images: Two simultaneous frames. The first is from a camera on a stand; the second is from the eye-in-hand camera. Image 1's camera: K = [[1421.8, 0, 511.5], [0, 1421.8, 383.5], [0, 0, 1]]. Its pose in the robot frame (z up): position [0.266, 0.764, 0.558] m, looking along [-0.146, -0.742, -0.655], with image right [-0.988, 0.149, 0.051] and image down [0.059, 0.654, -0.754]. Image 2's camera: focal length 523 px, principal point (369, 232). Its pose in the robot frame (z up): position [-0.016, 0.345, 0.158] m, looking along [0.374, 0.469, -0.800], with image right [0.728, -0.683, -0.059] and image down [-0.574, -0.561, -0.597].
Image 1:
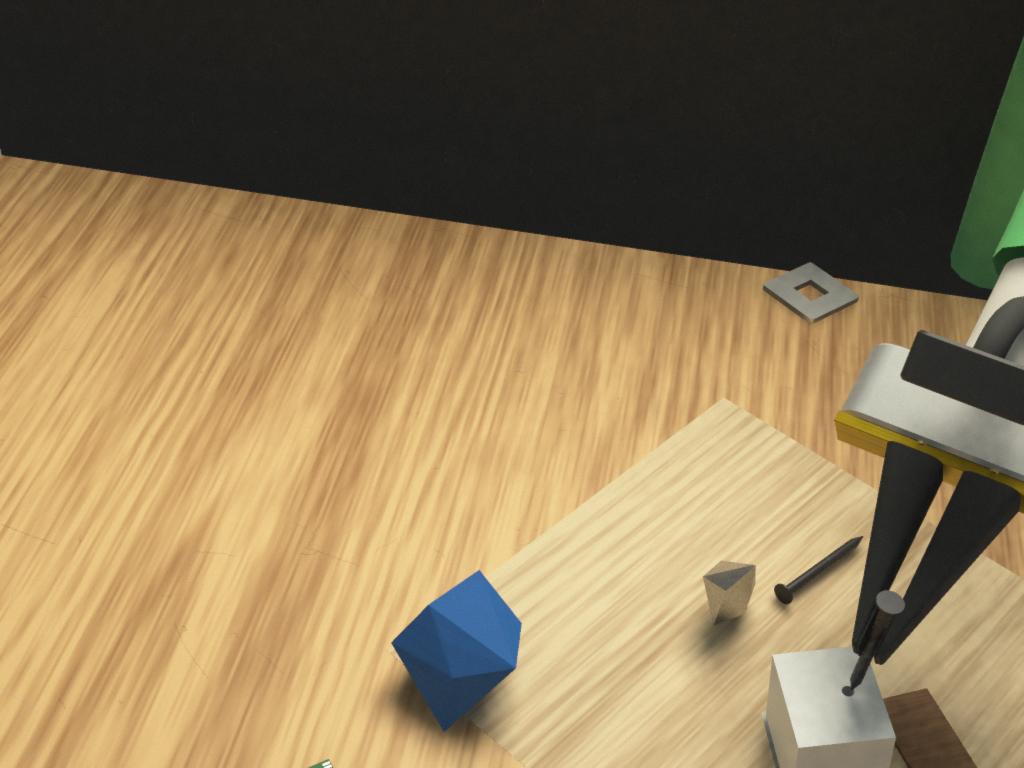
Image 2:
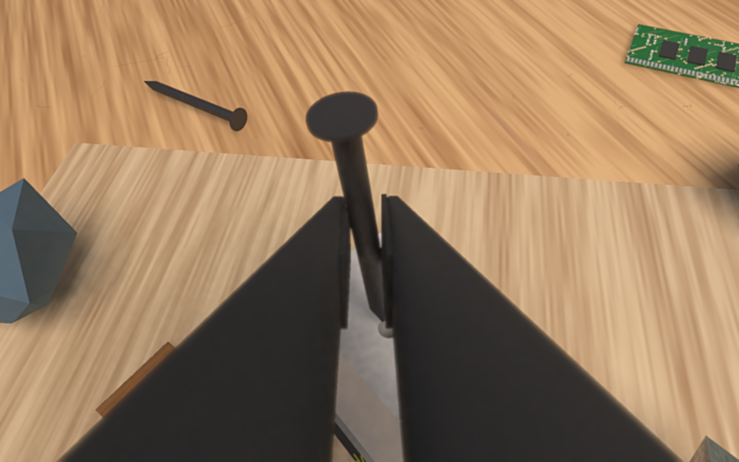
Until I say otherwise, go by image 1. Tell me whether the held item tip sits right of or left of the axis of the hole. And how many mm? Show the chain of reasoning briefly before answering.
Leading end at (851, 689), hole at (848, 691)
Gap along the axis ≈ 3.0 mm
Pushed straight in, it lands at (851, 693)
Its miss has a component of 3.3 px right
Scale that way ≈ 2.25 px/mm
Offset = 3.3 / 2.25 = 1.5 mm
Final answer: Right, 1.5 mm
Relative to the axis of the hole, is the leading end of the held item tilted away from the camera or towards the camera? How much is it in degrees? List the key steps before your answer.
Leading end at (851, 689)
50 mm back along its center line: (879, 626)
If it were straight, that would be at (863, 620)
The difference has a component of 2.4 px towards the camera
At about 1.77 px/mm, that's 2.4 / 1.77 = 1.4 mm
Its back end leans asin(1.4 / 50) = 2° that way, so its leading end points away from the camera
Final answer: Away, 2°
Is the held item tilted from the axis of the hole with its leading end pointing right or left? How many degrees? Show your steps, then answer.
Leading end at (851, 689)
50 mm back along its center line: (879, 626)
If it were straight, that would be at (863, 620)
The difference has a component of 16.7 px right
At about 2.38 px/mm, that's 16.7 / 2.38 = 7.0 mm
Its back end leans asin(7.0 / 50) = 8° that way, so its leading end points left
Final answer: Left, 8°
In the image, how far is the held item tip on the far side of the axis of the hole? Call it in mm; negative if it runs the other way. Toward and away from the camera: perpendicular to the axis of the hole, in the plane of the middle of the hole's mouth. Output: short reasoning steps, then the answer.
Image 1: leading end at (851, 689), hole at (848, 691)
Image 2: leading end at (382, 320), hole at (388, 328)
Let g be the gap along the axis, d the offset away from image 1's camera, and s the offset to the right in image 1
s ≈ 1.5 mm
In image 1 it looks 1.0 mm out along the axis: 0.61 g + 0.8 d = 1.0
In image 2 it looks 1.8 mm out along the axis: 0.5 g - 0.79 d - 0.34 s = 1.8
Solving: g = 3.0 mm, d = -1.0 mm
Final answer: -1.0
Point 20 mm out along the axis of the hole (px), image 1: (852, 664)
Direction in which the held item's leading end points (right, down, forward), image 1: [-0.07, 0.70, 0.71]
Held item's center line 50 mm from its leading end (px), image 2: (356, 189)
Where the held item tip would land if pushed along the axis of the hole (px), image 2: (382, 326)
